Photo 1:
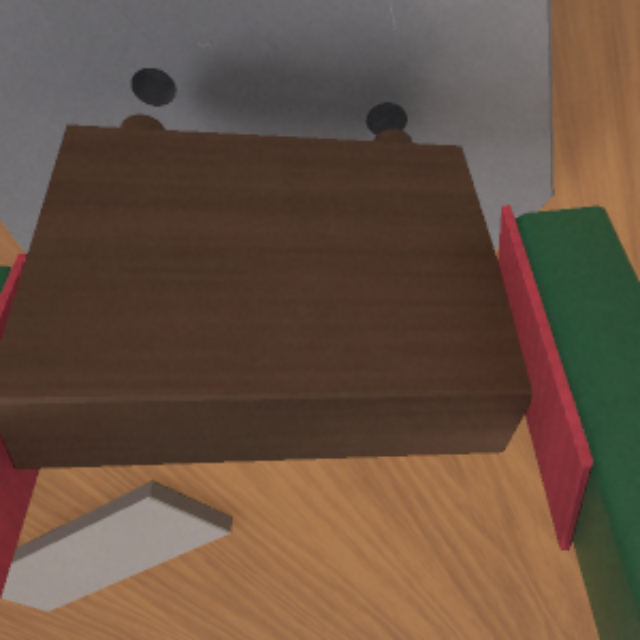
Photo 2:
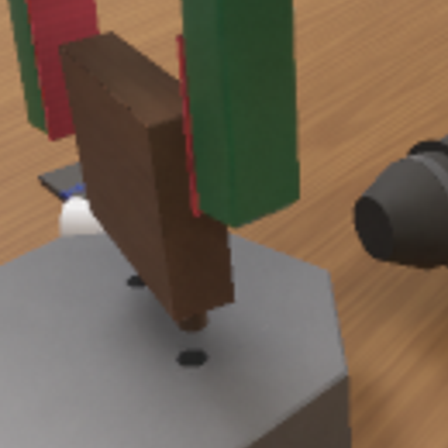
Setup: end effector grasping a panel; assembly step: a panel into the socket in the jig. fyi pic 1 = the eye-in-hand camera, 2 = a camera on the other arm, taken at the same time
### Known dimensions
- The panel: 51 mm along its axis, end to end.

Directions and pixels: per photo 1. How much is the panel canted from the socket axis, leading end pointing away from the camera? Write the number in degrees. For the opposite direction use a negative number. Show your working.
If it were straight, the panel would be seen about 35° from end-on
It's seen about 37° from end-on
Its tail end leans 37 - 35 = 2° away from the camera, so its leading end points towards the camera
So: -2

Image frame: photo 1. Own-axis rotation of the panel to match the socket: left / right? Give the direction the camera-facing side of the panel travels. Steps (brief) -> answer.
Across its leading end, its midline runs from (121, 129) to (411, 144)
Matched to the socket, that would run from (120, 122) to (409, 150)
So it's rolled about 3° left
So: Right

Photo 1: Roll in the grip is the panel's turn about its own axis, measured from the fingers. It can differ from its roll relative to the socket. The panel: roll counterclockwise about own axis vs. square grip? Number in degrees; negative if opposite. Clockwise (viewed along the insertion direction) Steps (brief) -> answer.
Across its leading end, its midline runs from (121, 129) to (411, 144)
Square in the fingers, that would run from (127, 155) to (413, 119)
So it's rolled about 13° clockwise
So: -13

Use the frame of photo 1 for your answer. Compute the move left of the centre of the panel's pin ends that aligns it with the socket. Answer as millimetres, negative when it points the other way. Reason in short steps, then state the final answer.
Leading end at (271, 137), socket at (274, 104)
Gap along the axis ≈ 9.1 mm
Pushed straight in, it lands at (274, 104)
Its miss has a component of 0.1 px left
Scale that way ≈ 6.24 px/mm
Offset = 0.1 / 6.24 = 0.0 mm
So: 0.0

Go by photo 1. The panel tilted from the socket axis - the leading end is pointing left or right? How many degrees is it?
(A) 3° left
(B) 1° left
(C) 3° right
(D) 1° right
A

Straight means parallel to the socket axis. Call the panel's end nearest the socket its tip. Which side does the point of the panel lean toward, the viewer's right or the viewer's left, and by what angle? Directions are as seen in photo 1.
The viewer's left, 3°

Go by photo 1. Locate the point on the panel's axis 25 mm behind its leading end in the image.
(274, 254)

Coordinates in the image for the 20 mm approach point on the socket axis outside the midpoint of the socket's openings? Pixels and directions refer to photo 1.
(268, 181)

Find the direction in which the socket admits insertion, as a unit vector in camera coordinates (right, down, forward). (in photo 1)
[-0.07, -0.70, 0.71]

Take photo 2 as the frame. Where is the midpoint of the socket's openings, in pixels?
(164, 316)

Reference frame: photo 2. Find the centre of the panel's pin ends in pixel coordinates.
(159, 282)

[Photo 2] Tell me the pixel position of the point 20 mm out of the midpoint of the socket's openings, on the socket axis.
(153, 240)

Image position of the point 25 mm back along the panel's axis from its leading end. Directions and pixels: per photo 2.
(144, 185)

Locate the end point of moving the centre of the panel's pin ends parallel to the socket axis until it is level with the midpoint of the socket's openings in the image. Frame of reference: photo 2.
(164, 316)

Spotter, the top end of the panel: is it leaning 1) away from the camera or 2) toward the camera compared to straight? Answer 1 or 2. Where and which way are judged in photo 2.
2
